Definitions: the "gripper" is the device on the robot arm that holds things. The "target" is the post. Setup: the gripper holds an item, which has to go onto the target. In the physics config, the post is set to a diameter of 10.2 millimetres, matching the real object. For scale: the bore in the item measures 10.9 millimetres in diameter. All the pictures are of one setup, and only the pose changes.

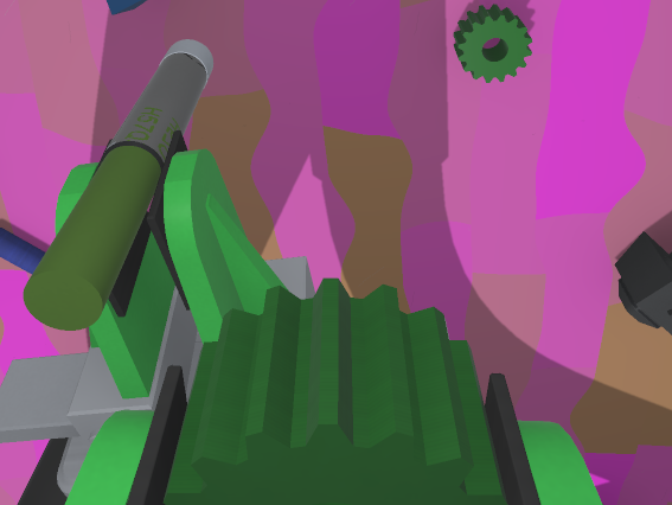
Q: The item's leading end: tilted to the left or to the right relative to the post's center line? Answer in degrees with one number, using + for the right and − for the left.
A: 1

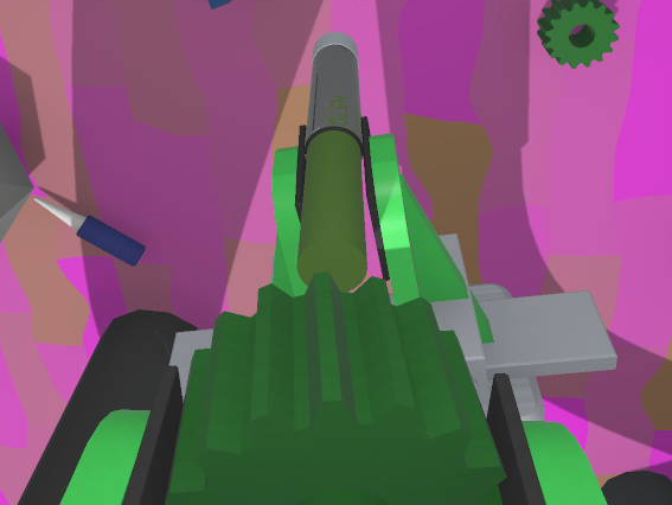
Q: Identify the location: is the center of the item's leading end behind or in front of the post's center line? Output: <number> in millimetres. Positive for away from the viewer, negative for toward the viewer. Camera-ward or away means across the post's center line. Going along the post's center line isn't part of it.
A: -2.2
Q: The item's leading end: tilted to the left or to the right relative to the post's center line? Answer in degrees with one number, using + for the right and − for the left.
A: -5

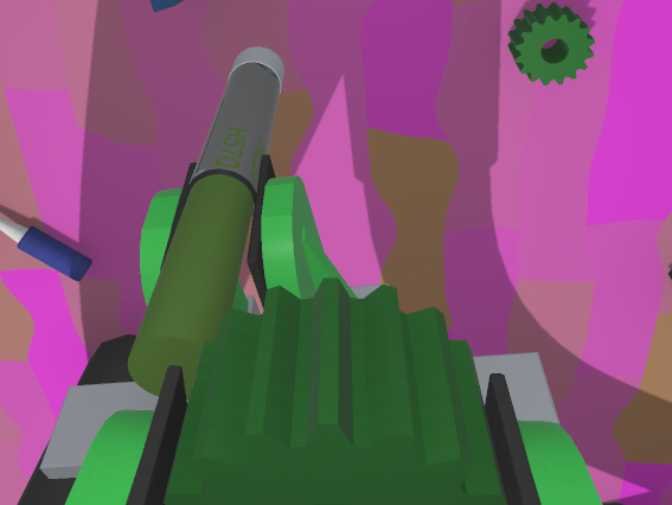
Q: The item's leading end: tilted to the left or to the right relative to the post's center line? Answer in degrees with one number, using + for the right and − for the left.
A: 0
